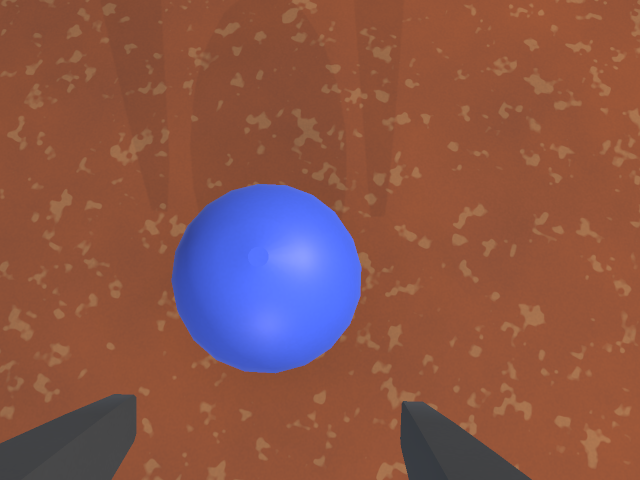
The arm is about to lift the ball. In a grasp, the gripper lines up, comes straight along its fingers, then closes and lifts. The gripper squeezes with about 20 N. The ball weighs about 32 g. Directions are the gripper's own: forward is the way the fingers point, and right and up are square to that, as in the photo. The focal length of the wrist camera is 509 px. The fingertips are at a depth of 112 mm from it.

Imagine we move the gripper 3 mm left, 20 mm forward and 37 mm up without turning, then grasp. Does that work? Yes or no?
Yes
